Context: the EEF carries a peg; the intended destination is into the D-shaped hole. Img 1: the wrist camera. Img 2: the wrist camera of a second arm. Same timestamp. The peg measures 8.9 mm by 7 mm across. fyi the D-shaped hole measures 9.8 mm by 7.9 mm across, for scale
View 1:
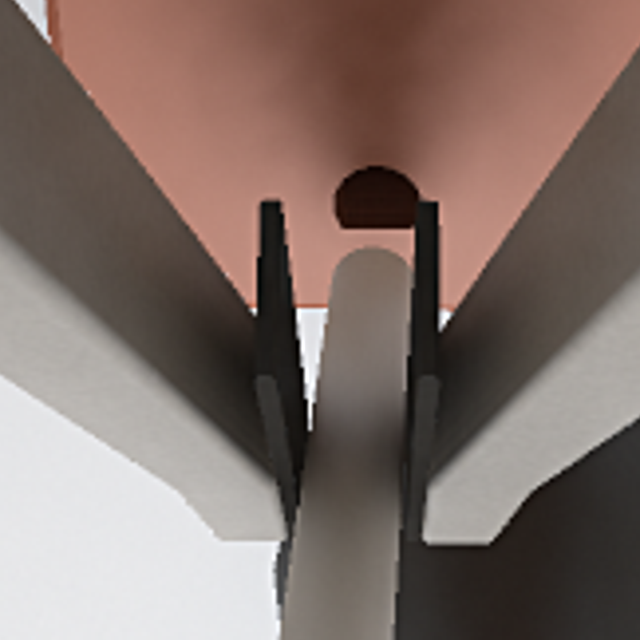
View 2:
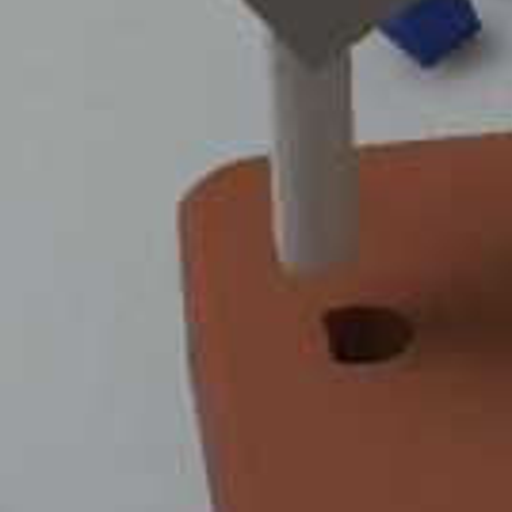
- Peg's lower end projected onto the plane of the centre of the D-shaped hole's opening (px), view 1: [375, 241]
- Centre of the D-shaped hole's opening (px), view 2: [360, 334]
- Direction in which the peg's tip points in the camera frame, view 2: [0.04, 0.76, 0.64]
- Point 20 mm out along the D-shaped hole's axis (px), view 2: [355, 143]
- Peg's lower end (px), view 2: [306, 246]

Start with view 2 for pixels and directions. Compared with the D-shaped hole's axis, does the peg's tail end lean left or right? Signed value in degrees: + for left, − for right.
0

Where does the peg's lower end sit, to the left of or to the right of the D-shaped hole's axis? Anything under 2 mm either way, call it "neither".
Left
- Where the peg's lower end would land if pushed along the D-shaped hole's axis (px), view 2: [310, 338]
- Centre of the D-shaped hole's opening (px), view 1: [377, 205]
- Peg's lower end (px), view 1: [373, 283]
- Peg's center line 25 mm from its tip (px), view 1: [359, 411]
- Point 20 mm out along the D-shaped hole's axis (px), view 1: [372, 292]
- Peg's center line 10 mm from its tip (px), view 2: [302, 147]
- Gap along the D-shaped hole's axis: 9.8 mm

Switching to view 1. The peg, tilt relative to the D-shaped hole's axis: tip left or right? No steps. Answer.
Right
